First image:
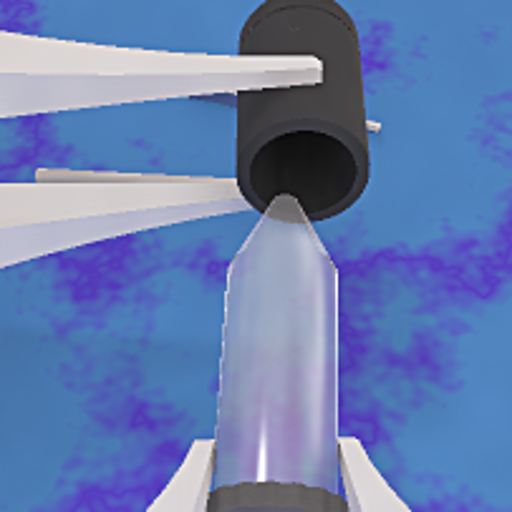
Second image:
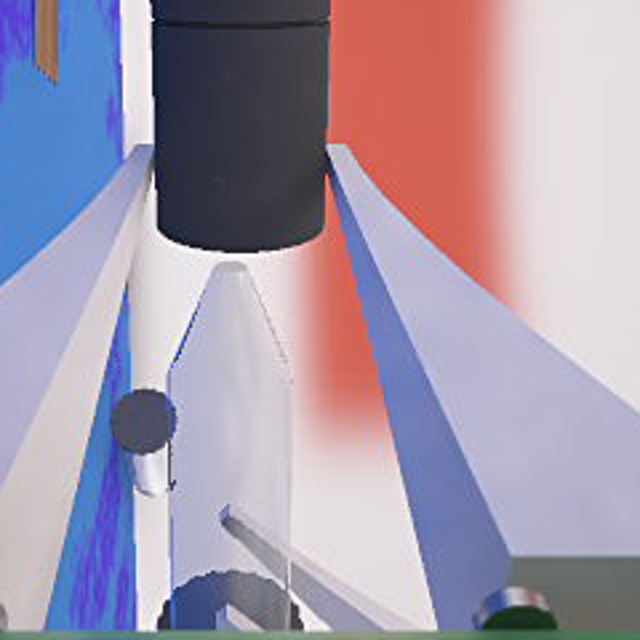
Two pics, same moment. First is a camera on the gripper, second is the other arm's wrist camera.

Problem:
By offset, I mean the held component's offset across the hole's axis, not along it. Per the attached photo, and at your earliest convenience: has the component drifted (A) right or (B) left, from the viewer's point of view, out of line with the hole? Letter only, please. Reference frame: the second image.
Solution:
B

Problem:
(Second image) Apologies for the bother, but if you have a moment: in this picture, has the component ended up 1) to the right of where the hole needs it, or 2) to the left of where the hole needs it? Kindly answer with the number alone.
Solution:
2

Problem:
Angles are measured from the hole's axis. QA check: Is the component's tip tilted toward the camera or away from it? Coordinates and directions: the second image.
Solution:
The tip is tilted 2° away from the camera.

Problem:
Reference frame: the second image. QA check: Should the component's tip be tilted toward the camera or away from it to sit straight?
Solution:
The tip should be tilted 2° toward the camera.

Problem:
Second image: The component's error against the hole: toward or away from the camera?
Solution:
Toward

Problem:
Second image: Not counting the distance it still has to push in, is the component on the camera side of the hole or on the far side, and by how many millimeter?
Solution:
On the camera side, 5 mm.
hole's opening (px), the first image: (302, 175)
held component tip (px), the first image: (285, 204)
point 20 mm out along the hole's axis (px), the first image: (304, 230)
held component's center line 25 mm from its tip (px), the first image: (282, 276)
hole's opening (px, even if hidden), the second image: (240, 222)
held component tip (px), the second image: (230, 266)
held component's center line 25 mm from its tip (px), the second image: (230, 371)
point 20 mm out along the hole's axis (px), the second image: (240, 304)
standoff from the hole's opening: 8 mm
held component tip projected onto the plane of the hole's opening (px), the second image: (230, 229)
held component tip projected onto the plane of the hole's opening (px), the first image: (284, 181)
